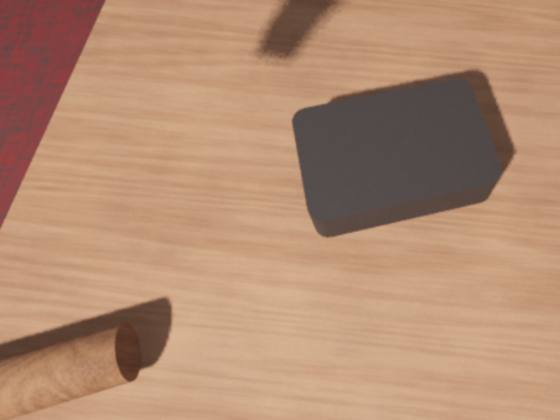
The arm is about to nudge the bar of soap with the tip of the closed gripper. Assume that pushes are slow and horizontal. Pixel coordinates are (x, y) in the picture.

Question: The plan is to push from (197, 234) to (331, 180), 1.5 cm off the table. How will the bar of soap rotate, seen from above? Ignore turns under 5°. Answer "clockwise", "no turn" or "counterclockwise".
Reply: no turn

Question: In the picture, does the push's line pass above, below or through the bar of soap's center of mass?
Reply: Through it

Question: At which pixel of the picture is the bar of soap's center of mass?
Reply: (394, 156)

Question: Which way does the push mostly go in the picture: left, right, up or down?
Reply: right
